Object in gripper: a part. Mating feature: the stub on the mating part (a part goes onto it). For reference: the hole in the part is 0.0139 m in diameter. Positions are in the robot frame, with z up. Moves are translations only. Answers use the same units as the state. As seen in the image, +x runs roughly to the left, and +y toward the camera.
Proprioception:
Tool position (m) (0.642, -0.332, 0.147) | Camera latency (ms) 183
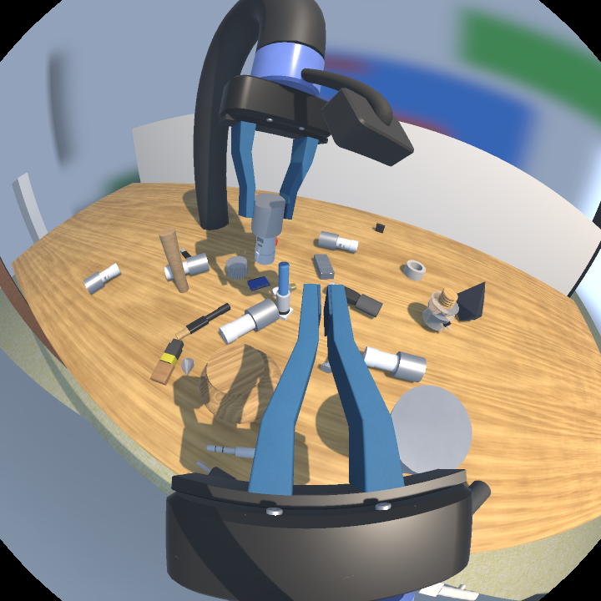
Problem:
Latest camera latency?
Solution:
183 ms
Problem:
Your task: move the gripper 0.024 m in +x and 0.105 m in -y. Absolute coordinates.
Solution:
(0.666, -0.437, 0.147)
